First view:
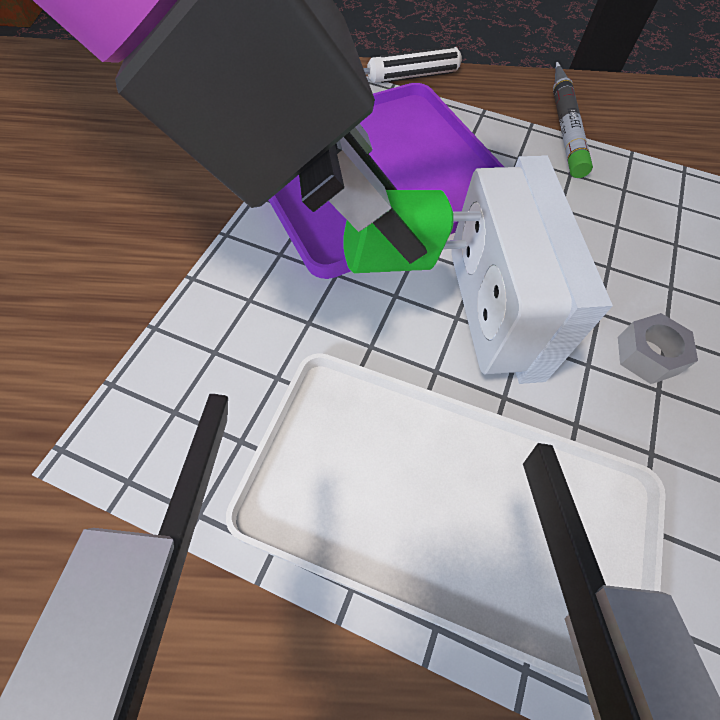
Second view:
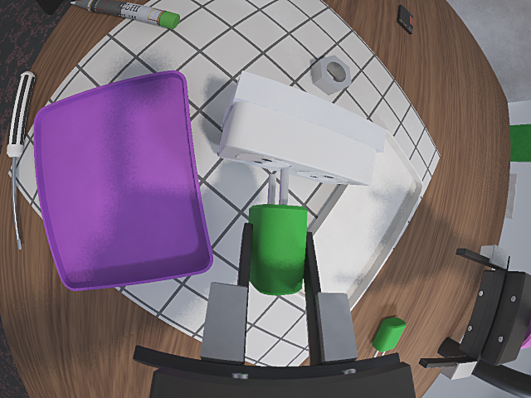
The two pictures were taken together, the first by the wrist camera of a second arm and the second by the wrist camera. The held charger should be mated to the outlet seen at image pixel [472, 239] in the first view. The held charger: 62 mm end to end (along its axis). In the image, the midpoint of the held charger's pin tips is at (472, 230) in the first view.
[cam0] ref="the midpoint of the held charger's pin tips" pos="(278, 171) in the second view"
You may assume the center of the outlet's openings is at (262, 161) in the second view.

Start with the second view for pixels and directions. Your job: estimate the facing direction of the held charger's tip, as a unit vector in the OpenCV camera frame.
[0.06, -1.00, 0.08]

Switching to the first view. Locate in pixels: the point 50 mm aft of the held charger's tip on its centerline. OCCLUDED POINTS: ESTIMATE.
(376, 233)

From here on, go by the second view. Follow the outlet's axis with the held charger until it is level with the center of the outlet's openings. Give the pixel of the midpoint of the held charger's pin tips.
(280, 162)

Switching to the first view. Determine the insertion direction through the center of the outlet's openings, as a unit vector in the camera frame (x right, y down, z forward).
[0.99, -0.07, 0.08]

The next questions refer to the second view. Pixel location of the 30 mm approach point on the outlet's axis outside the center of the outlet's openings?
(251, 210)

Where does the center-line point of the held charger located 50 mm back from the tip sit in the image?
(273, 263)

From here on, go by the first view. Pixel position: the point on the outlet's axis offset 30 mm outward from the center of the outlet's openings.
(416, 242)

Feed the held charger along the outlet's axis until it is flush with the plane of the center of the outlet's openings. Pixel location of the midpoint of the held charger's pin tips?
(482, 230)

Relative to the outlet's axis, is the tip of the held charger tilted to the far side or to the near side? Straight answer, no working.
far side

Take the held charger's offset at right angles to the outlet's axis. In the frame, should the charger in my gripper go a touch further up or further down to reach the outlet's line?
down

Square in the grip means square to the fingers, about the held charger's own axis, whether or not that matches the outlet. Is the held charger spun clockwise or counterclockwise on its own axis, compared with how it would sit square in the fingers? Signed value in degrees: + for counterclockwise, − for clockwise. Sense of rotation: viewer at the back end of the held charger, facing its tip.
-9

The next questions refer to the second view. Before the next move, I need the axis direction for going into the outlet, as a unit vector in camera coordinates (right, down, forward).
[0.21, -0.98, -0.03]

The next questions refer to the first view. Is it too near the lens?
Yes

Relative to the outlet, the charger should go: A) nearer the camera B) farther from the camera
B

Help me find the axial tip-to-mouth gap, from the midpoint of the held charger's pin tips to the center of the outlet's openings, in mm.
5.2 mm
